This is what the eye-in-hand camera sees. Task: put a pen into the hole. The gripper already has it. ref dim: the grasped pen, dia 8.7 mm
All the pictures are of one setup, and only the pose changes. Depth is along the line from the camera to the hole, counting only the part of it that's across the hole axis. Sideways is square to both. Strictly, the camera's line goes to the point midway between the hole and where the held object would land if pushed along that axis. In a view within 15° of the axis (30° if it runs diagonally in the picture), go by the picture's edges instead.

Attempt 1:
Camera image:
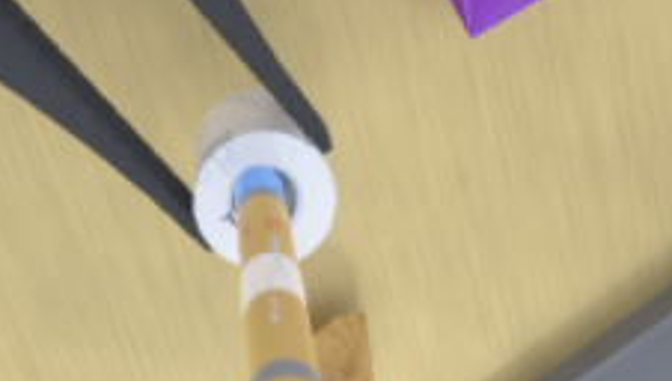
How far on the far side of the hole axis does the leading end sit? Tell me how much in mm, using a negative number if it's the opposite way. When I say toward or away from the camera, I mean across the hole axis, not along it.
-3.0
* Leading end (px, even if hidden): (258, 188)
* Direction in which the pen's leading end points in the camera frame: [-0.02, -0.43, 0.90]

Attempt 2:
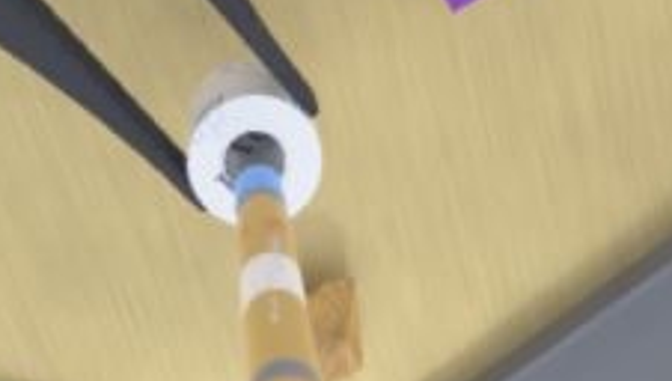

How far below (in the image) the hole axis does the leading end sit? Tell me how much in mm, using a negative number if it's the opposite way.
0.0
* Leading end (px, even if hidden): (258, 188)
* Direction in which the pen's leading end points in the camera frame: [-0.02, -0.43, 0.90]

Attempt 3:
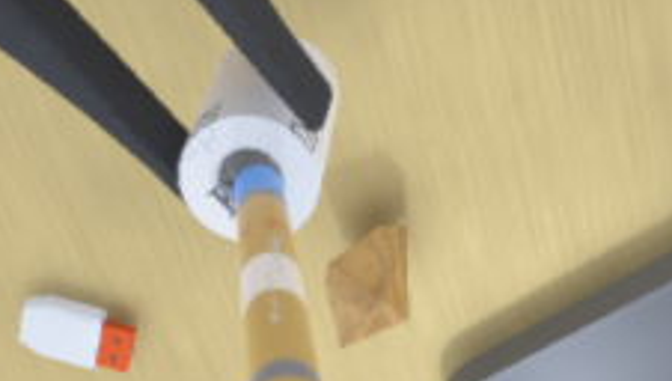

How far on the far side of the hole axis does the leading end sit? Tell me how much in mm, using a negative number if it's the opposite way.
-0.6
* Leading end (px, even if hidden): (258, 188)
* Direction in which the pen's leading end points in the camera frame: [-0.02, -0.43, 0.90]

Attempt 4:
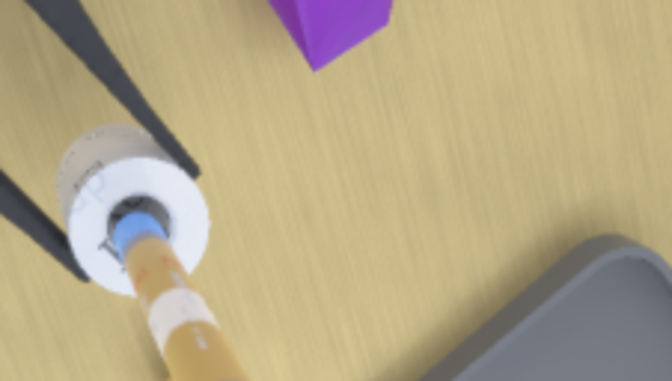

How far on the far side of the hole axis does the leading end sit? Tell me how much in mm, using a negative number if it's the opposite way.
0.1
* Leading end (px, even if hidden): (137, 235)
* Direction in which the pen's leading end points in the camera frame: [-0.19, -0.37, 0.91]

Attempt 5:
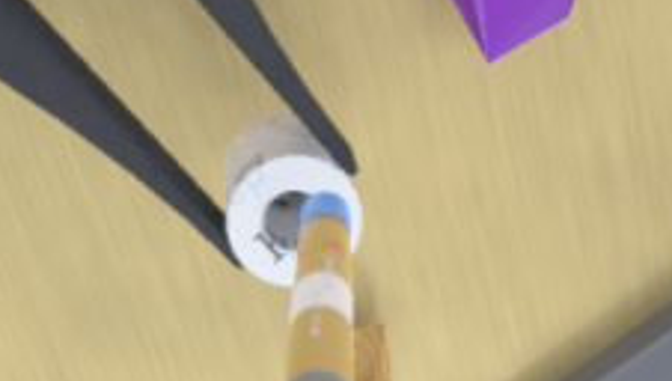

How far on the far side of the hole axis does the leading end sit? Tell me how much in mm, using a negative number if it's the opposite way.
-3.9
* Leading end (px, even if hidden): (325, 213)
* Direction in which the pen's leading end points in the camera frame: [0.07, -0.40, 0.92]

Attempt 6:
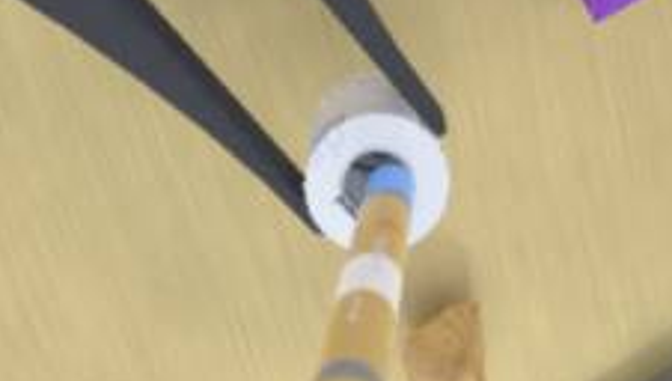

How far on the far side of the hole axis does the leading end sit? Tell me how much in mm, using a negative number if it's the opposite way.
0.4
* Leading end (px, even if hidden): (390, 187)
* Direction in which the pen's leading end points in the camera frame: [0.16, -0.43, 0.89]

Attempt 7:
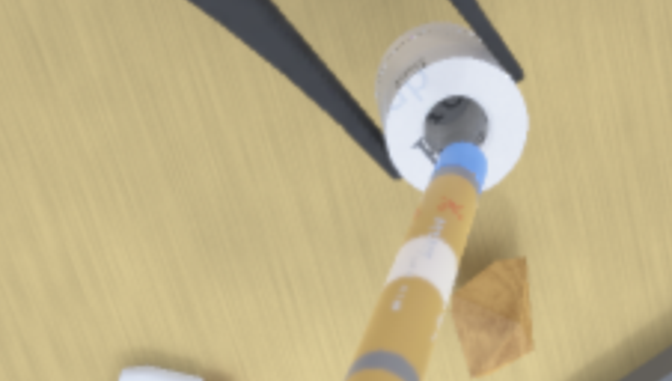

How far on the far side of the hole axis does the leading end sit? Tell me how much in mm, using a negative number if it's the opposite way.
2.8
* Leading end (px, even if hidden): (463, 165)
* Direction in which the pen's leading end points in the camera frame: [0.25, -0.45, 0.86]

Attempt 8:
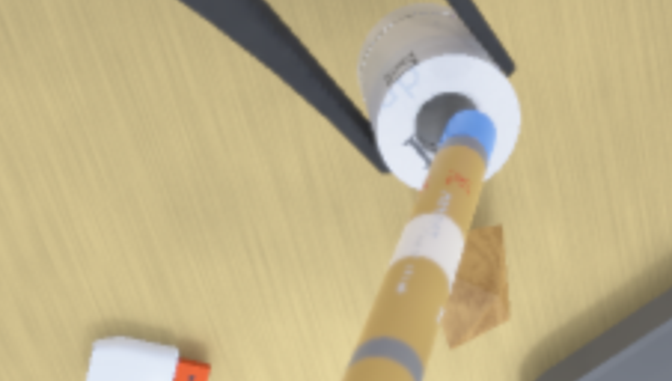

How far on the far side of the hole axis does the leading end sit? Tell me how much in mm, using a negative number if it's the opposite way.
-0.5
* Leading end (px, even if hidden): (471, 133)
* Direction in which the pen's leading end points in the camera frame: [0.26, -0.49, 0.83]
